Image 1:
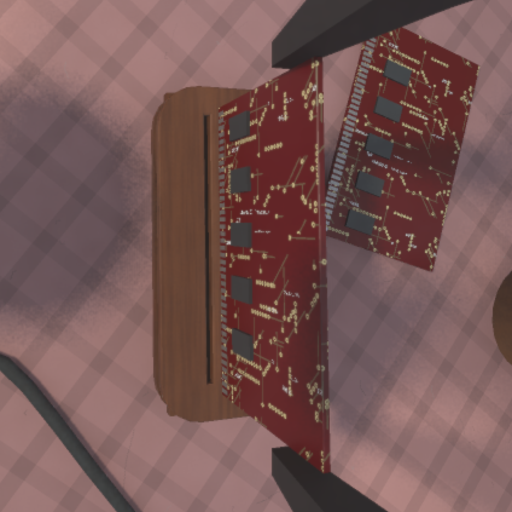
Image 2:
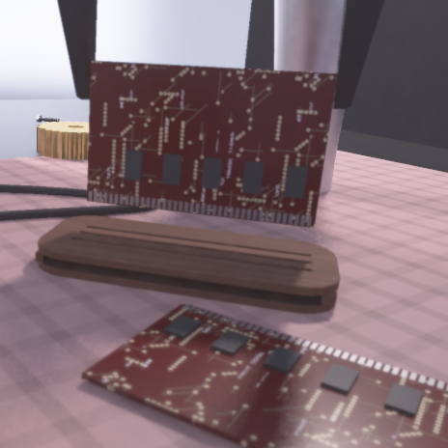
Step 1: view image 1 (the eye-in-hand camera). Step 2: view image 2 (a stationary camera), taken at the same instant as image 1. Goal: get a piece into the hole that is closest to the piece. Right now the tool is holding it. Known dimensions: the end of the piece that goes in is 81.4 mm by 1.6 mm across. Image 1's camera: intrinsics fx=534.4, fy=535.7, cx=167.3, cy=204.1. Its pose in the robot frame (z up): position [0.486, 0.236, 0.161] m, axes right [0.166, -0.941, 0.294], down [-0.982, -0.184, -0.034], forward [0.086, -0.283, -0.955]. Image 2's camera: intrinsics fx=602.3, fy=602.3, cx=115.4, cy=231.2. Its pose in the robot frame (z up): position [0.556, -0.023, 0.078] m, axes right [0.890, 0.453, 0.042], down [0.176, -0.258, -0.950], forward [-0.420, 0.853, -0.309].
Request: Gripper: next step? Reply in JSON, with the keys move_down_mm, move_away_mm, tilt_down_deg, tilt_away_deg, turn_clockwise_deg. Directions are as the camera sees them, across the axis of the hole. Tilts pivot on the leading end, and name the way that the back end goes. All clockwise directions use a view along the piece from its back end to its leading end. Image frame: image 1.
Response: {"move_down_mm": 0.0, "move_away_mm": -0.1, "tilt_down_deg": 0, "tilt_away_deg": 0, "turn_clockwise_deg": 0}
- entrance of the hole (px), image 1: (209, 248)
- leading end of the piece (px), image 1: (222, 249)
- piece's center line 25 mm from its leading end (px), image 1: (262, 254)
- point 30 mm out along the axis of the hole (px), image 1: (252, 253)
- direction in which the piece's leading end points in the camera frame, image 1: [-0.29, 0.03, 0.96]
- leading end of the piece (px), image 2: (195, 213)
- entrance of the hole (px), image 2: (193, 240)
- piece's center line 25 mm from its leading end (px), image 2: (201, 143)
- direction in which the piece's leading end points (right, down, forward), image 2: [-0.04, 0.95, 0.31]
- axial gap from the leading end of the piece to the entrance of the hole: 10 mm
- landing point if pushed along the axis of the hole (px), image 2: (193, 240)
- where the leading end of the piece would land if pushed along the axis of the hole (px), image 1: (209, 248)
